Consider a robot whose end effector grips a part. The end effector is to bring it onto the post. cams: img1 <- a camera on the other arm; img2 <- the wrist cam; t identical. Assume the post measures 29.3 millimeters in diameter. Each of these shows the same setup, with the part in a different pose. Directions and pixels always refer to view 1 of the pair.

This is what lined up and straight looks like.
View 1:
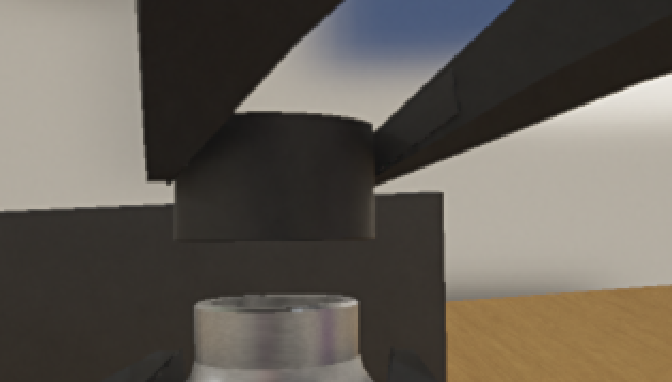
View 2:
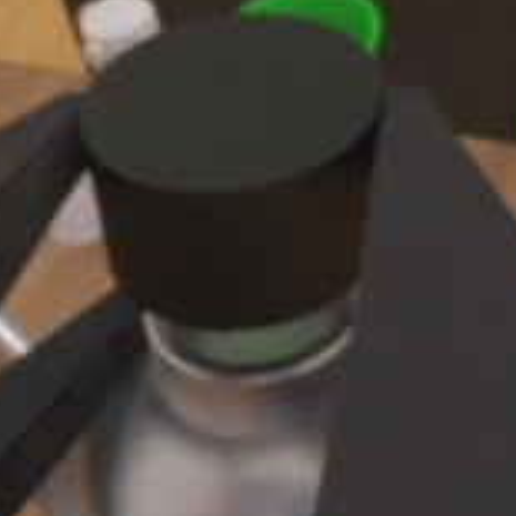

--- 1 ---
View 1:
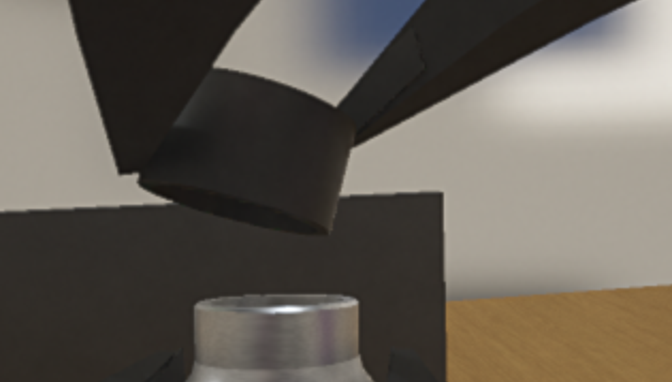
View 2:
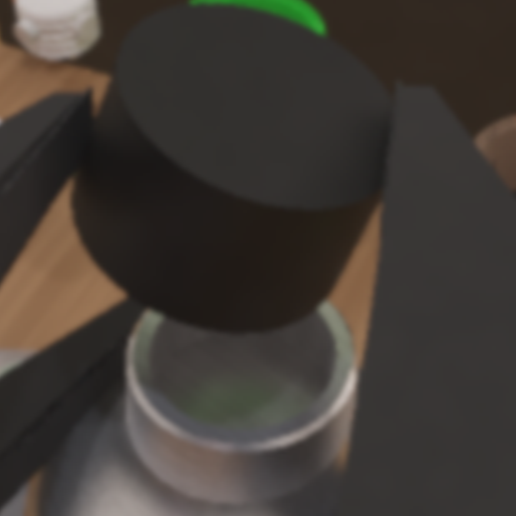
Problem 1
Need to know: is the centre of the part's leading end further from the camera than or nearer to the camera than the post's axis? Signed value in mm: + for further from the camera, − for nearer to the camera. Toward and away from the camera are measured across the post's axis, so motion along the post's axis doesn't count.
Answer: +3

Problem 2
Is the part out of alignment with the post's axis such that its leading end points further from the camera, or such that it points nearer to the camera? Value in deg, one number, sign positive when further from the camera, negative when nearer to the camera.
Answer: -6

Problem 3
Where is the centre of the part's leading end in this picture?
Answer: [235, 211]

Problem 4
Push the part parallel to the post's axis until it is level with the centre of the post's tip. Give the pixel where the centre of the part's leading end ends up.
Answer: [236, 300]

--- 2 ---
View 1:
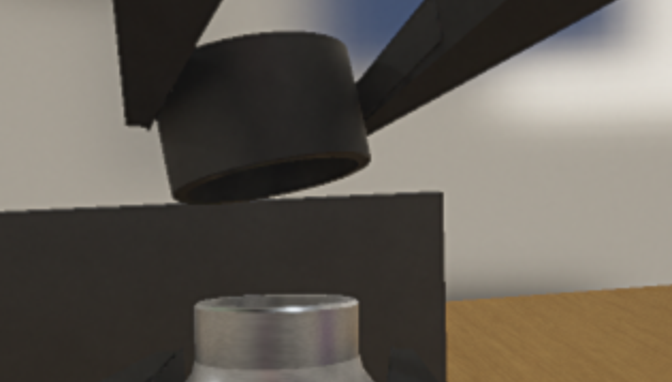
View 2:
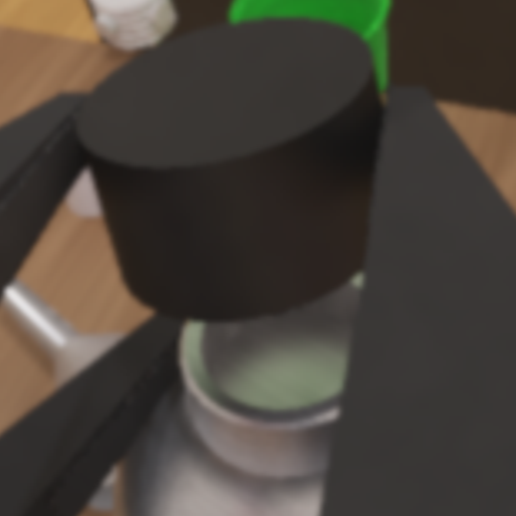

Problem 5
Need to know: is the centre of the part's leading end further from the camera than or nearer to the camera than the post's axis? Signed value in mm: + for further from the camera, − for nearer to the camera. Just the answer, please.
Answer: -2

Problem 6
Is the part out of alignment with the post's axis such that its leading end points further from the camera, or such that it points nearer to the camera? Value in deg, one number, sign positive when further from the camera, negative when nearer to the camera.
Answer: -7

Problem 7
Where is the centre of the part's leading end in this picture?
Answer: [274, 181]

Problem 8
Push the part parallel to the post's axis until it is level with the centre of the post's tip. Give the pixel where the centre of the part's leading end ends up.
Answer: [275, 301]
